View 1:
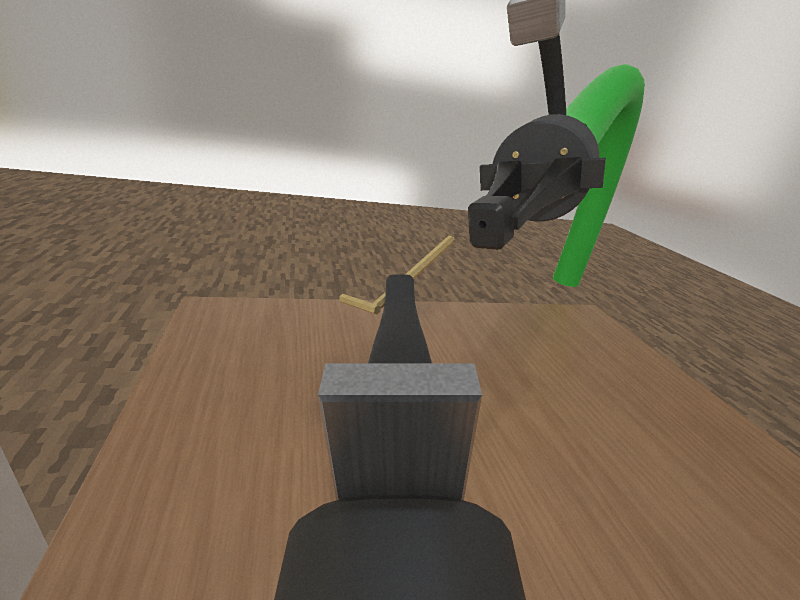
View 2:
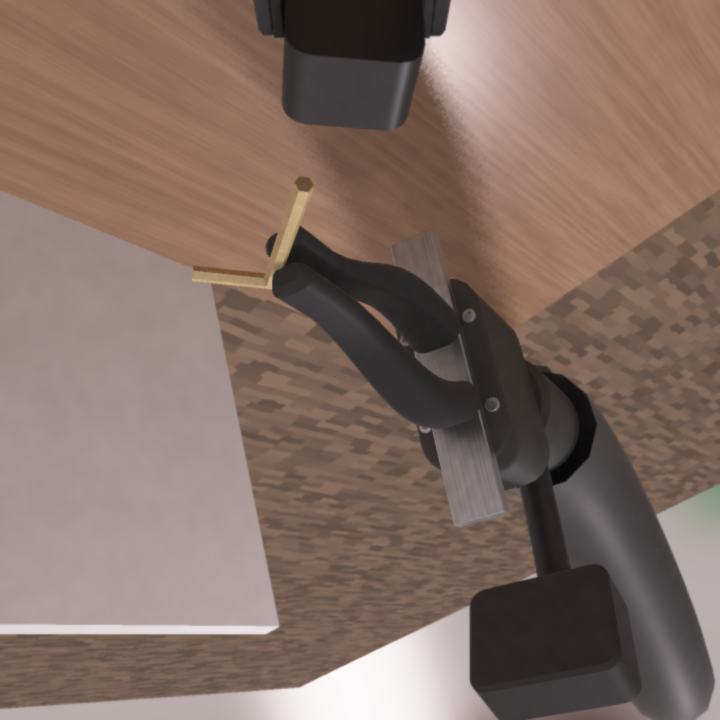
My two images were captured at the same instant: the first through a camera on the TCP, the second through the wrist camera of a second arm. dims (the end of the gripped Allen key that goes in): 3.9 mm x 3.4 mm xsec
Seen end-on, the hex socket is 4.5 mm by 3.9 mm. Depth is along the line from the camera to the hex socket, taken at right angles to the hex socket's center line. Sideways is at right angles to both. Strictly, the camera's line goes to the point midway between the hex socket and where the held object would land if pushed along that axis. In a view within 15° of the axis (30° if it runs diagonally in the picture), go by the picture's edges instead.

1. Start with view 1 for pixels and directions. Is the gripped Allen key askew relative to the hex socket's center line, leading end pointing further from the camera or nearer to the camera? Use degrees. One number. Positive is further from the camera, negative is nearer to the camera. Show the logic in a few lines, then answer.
Leading end at (451, 238)
50 mm back along its center line: (383, 300)
If it were straight, that would be at (388, 283)
The difference has a component of 16.1 px further from the camera
At about 1.68 px/mm, that's 16.1 / 1.68 = 9.6 mm
Its rear end leans asin(9.6 / 50) = 11° that way, so its leading end points nearer to the camera
Answer: -11
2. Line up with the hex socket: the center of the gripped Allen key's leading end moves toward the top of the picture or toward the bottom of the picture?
Down
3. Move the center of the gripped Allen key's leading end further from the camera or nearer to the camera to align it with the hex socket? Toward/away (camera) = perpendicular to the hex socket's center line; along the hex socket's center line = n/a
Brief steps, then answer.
View 1: leading end at (451, 238), hex socket at (482, 224)
View 2: leading end at (304, 184), hex socket at (340, 86)
Let g be the gap along the axis, d the offset away from view 1's camera, and s the offset downward in view 1
s ≈ -3.4 mm
In view 1 it looks 15.3 mm out along the axis: 0.51 g + 0.86 d + 0.01 s = 15.3
In view 2 it looks 18.1 mm out along the axis: 0.69 g - 0.36 d - 0.62 s = 18.1
Solving: g = 24.8 mm, d = 3.1 mm
Answer: Nearer
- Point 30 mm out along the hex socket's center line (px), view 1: (454, 245)
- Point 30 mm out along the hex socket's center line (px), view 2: (325, 198)
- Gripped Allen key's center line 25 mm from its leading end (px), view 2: (286, 235)
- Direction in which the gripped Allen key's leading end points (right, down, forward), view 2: [0.22, -0.23, -0.95]
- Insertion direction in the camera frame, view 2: [0.12, -0.41, -0.91]
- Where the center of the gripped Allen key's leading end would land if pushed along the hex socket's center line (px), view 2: (312, 88)
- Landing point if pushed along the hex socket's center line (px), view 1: (474, 222)
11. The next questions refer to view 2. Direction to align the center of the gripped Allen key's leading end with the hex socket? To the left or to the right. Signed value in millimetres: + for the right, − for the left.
+4.4
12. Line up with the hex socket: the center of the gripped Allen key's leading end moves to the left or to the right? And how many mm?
4.4 mm right
